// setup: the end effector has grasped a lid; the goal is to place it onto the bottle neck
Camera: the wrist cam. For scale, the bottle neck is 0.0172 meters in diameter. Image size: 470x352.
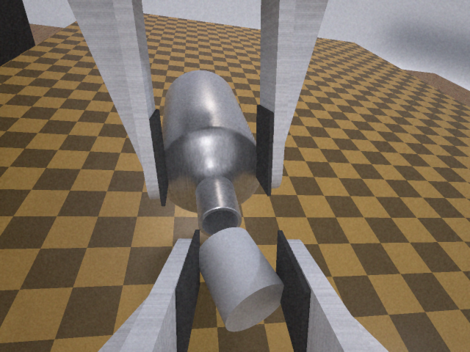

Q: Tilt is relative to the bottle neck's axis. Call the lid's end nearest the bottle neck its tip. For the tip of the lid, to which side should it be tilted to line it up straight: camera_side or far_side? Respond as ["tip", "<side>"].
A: ["tip", "far_side"]
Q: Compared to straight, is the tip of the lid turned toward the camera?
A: Yes
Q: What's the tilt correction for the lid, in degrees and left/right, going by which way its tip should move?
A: 17° right
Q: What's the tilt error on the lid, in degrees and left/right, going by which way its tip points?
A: 17° left
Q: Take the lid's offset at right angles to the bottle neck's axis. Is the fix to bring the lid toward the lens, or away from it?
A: Toward the lens, 3.0 mm.
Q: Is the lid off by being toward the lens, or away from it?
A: Away from the lens, 3.0 mm.
